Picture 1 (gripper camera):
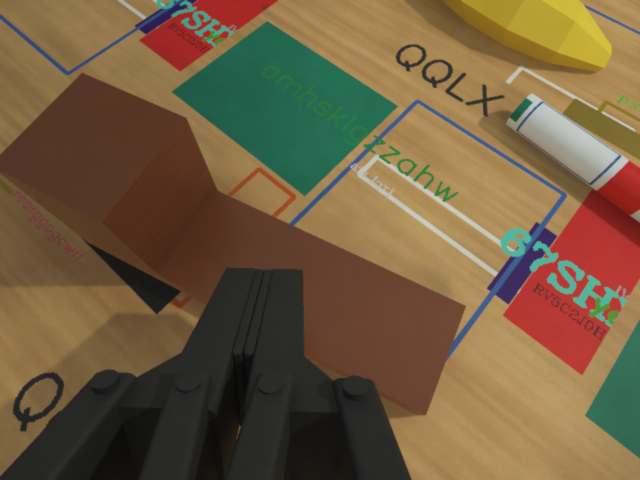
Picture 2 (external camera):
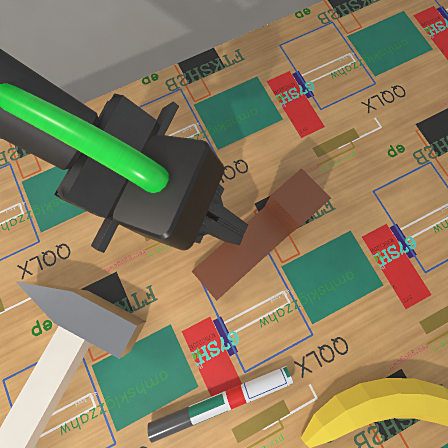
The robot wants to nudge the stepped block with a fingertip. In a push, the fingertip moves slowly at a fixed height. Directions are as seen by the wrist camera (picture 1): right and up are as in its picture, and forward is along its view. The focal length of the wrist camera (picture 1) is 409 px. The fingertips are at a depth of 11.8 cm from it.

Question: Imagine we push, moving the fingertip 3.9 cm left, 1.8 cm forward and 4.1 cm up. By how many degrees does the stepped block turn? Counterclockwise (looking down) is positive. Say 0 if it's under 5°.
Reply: 0

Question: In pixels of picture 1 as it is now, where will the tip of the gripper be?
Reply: (155, 170)
